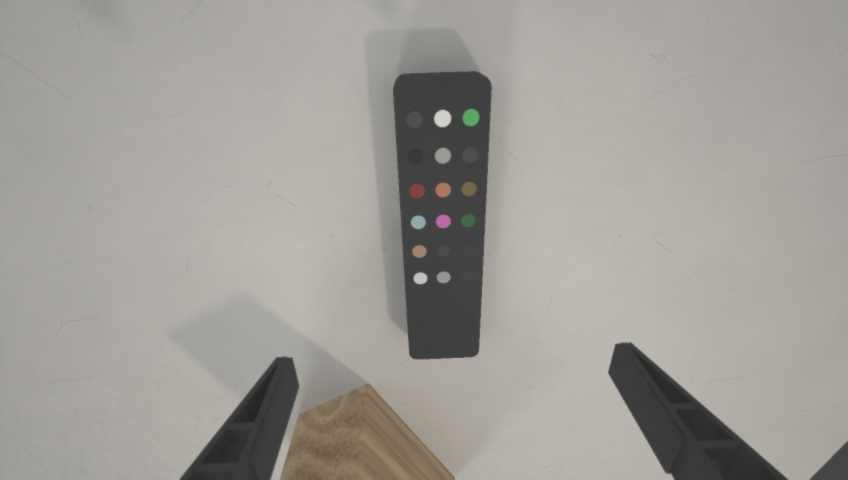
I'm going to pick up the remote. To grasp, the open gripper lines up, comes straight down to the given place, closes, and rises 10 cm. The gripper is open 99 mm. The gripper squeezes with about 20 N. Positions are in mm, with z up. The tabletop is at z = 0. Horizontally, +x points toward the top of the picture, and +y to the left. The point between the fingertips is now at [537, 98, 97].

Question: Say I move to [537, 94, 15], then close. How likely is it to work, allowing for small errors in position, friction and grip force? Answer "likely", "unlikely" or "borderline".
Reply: borderline
